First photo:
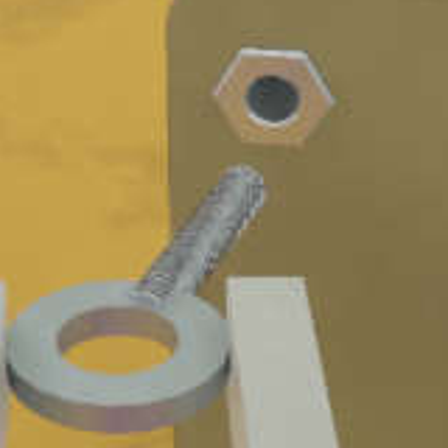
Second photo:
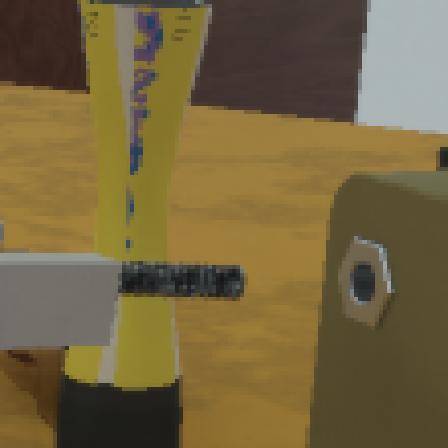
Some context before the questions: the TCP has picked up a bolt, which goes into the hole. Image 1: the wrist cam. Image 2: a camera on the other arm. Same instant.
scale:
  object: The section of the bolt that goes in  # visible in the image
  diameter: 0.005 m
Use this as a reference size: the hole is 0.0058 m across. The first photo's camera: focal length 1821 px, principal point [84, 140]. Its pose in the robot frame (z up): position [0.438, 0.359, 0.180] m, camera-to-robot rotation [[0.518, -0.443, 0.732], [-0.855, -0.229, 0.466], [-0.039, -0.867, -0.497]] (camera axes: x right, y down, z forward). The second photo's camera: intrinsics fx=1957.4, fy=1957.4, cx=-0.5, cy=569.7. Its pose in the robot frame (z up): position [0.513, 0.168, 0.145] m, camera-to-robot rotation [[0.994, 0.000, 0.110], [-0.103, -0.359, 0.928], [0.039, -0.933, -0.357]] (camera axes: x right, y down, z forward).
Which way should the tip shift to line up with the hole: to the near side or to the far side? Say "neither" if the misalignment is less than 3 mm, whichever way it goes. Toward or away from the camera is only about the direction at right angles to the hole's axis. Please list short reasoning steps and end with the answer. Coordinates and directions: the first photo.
The first photo: tip at [244, 187], hole at [272, 100]
The second photo: tip at [239, 282], hole at [362, 283]
Let g be the gap along the axis, d the offset away from the first photo's camera, and s the offset to the right in the first photo
s ≈ -0.5 mm
In the first photo it looks 9.0 mm out along the axis: 0.49 g + 0.87 d = 9.0
In the second photo it looks 16.5 mm out along the axis: 0.82 g + 0.26 d - 0.51 s = 16.5
Solving: g = 20.1 mm, d = -1.0 mm
So: neither
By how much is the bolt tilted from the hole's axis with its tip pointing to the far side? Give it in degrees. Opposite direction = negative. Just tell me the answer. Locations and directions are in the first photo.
0
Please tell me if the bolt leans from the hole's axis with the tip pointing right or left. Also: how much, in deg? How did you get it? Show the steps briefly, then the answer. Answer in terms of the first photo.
Tip at [244, 187]
30 mm back along its center line: [124, 345]
If it were straight, that would be at [194, 370]
The difference has a component of 74.2 px left
At about 11.84 px/mm, that's 74.2 / 11.84 = 6.3 mm
Its back end leans asin(6.3 / 30) = 12° that way, so its tip points right
So: Right, 12°
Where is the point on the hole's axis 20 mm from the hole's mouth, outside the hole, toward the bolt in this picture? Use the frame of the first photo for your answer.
[246, 196]
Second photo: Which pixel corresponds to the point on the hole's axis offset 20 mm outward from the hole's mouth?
[241, 291]
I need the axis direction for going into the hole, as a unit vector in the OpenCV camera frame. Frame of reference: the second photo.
[0.91, -0.12, 0.40]
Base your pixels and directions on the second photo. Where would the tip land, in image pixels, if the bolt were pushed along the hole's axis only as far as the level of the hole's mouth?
[362, 274]
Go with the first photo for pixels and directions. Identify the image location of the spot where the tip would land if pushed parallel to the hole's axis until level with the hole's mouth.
[270, 91]
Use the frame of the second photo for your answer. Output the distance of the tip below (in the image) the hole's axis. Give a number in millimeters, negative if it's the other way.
-1.1
